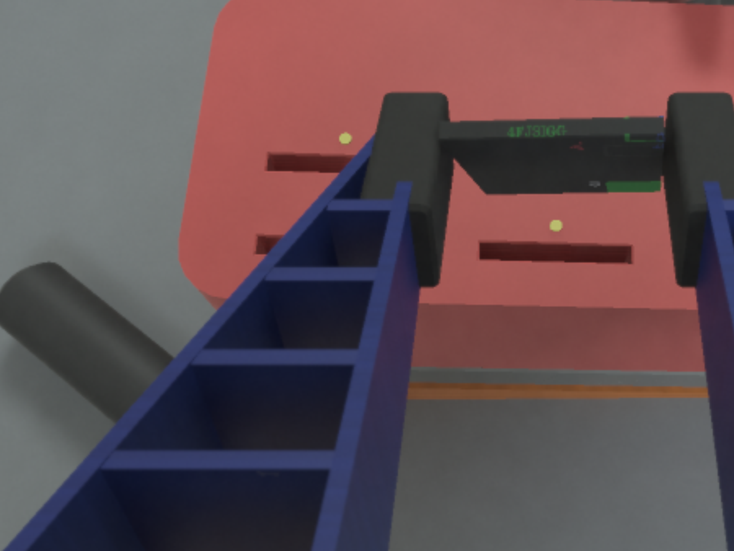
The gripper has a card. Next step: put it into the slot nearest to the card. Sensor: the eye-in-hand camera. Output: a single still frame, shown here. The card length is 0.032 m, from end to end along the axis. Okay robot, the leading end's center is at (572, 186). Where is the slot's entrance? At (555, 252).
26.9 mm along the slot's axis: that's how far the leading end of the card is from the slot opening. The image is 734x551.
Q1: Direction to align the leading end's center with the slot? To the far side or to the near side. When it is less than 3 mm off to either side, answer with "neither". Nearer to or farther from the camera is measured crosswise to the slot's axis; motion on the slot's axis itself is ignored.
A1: neither

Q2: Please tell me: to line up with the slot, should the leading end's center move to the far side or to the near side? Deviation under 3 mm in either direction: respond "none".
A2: none

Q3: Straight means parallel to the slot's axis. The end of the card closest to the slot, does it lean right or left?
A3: It leans right.

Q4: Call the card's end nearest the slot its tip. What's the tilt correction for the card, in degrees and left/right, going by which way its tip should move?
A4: 6.7° left
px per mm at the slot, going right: 6.1
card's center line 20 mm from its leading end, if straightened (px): (588, 119)

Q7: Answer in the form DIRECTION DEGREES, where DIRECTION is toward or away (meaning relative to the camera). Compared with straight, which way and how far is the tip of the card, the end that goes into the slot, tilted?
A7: away 14.0

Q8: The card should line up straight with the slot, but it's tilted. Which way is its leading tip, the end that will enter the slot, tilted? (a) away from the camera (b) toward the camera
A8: a
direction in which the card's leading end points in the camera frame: [0.09, 0.20, 0.98]
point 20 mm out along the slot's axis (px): (566, 206)
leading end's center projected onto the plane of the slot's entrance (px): (557, 251)
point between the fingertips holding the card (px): (557, 131)

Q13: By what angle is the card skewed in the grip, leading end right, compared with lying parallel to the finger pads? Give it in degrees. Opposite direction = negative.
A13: 5.2
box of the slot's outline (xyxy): [479, 241, 631, 263]
